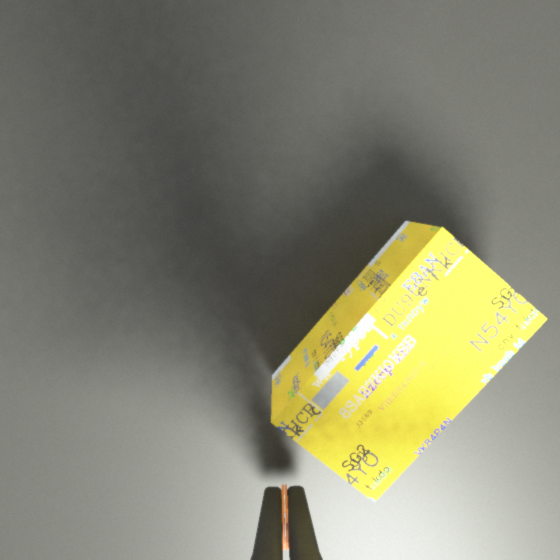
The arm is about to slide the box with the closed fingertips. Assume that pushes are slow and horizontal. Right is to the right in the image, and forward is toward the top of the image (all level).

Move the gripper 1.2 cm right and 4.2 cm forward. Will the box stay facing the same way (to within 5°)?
No

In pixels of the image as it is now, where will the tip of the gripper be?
(325, 373)

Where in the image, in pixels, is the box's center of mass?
(391, 350)

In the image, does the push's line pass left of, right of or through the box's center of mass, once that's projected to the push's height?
Left of it
